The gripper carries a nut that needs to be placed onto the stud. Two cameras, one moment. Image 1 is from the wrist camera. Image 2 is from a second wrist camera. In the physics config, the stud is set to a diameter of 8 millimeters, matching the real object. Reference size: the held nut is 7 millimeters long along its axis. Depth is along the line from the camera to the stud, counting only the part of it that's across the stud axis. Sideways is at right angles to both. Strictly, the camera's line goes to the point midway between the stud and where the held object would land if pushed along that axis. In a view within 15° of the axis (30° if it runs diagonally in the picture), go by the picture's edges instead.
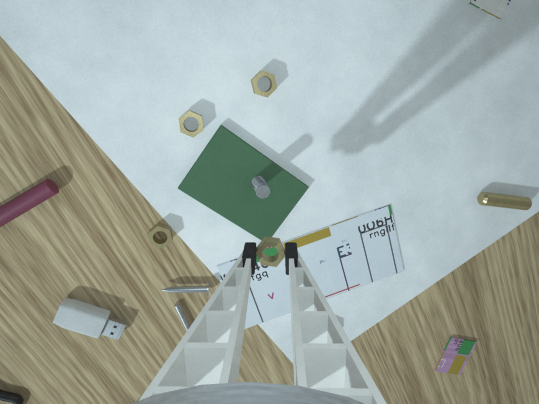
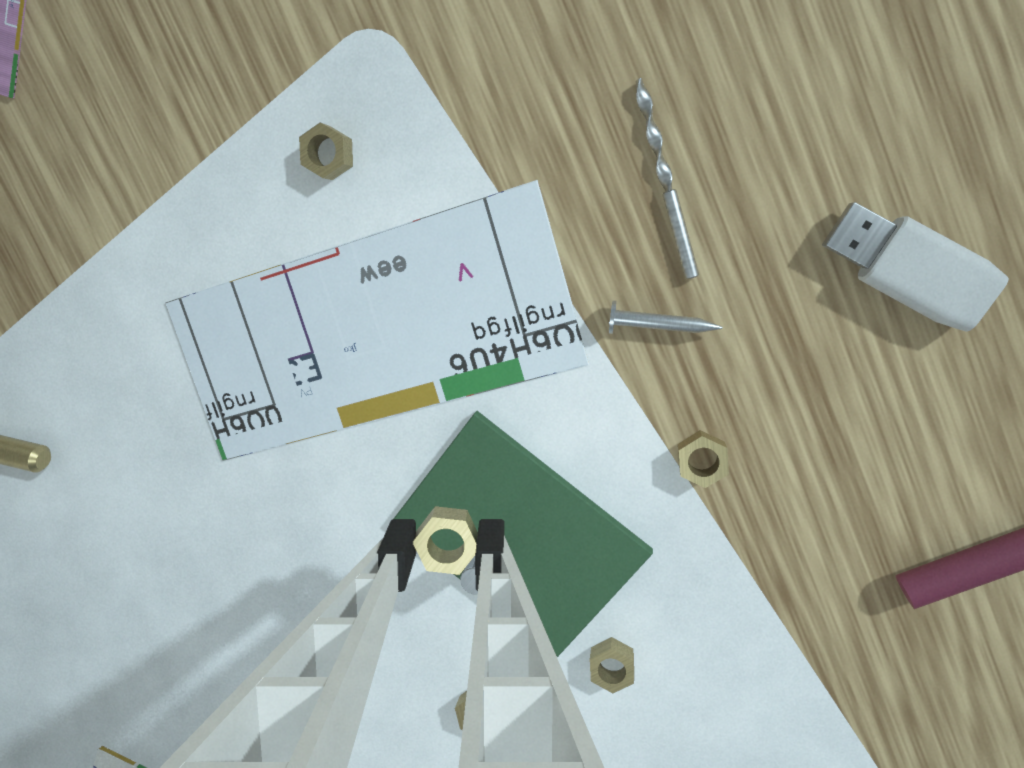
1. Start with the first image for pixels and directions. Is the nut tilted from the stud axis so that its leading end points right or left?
right

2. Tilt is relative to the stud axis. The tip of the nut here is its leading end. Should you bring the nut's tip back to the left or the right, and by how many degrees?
The left, 10°

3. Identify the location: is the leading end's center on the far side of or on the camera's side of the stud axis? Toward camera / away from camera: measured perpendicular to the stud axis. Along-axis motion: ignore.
far side

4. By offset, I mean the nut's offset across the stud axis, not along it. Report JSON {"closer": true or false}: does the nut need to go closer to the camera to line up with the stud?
{"closer": true}
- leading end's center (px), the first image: (270, 248)
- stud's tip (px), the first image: (263, 191)
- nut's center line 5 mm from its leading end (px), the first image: (270, 252)
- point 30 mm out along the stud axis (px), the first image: (272, 209)
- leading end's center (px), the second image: (448, 533)
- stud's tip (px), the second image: (473, 581)
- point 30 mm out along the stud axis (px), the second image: (443, 642)
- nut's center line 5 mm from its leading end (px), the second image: (446, 542)
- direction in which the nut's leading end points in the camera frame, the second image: [0.00, -0.20, 0.98]
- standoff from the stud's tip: 23 mm
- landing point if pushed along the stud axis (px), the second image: (471, 498)
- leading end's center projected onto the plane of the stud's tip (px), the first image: (264, 231)

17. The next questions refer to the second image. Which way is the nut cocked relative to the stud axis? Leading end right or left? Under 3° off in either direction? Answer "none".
left

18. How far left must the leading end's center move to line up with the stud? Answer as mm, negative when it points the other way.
-11

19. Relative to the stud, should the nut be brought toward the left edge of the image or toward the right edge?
It should be brought toward the right edge.
